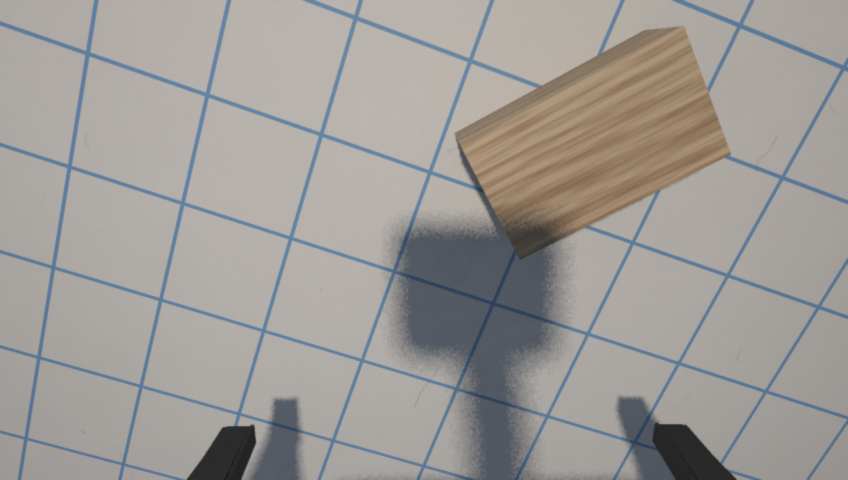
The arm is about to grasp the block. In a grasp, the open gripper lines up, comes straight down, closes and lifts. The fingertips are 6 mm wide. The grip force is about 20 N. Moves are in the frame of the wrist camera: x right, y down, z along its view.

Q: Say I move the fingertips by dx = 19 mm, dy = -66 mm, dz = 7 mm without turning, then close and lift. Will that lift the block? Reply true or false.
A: false

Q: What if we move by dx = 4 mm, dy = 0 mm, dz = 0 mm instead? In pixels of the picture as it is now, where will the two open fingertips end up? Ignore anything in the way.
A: (269, 433) and (666, 431)

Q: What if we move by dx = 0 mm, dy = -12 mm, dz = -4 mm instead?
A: (250, 390) and (660, 388)

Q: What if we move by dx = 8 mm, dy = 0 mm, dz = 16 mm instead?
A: (301, 414) and (658, 412)

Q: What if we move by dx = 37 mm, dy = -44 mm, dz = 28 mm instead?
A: (403, 256) and (736, 256)

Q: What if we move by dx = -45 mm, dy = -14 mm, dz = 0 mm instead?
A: (80, 380) and (479, 379)
